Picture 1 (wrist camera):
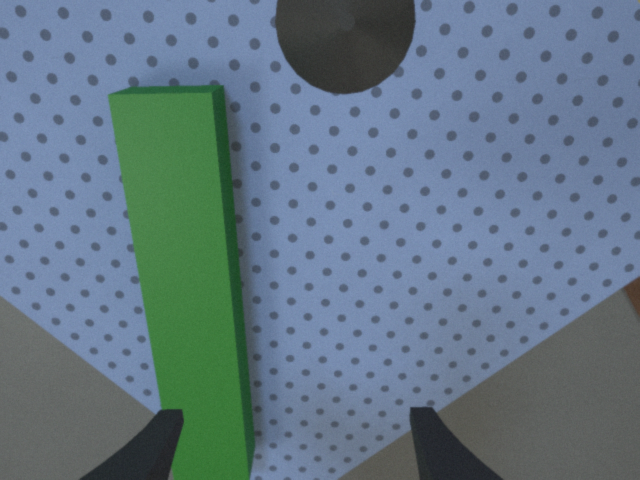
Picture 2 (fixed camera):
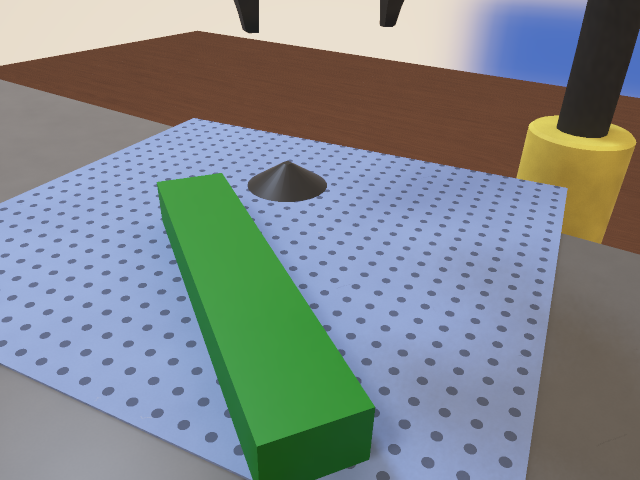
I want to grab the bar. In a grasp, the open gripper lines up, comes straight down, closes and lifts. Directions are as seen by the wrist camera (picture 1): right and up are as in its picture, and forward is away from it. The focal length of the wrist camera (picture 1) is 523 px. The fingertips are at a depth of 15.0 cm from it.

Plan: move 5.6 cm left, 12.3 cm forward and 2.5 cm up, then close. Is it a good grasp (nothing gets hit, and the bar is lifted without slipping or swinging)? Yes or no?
Yes

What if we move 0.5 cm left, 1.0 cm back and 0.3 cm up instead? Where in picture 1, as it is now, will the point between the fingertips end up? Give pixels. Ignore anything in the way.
(276, 413)
